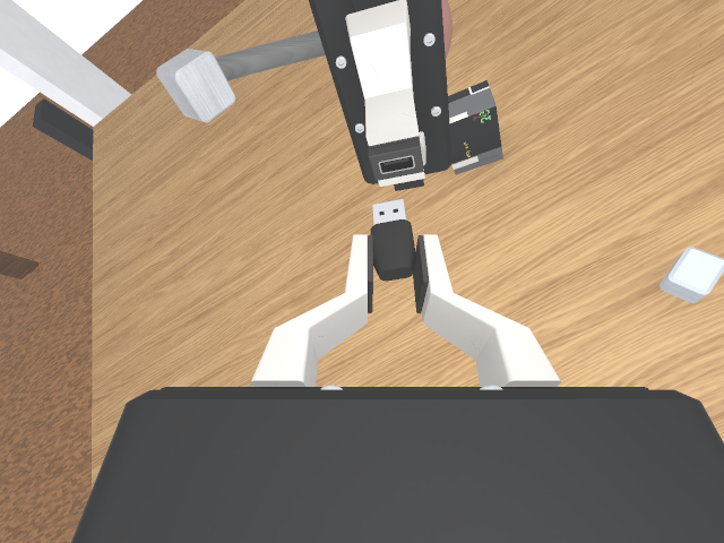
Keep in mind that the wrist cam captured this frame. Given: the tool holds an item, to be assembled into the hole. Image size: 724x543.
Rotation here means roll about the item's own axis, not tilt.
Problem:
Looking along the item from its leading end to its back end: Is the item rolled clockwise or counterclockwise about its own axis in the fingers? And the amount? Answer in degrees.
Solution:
13° clockwise
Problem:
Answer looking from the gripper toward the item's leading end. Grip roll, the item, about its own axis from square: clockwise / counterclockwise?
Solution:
counterclockwise
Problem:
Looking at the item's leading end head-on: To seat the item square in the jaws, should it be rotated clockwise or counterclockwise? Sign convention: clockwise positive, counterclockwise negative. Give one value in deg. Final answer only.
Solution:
-13
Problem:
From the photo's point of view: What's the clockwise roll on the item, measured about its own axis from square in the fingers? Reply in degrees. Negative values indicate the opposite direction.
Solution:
-13
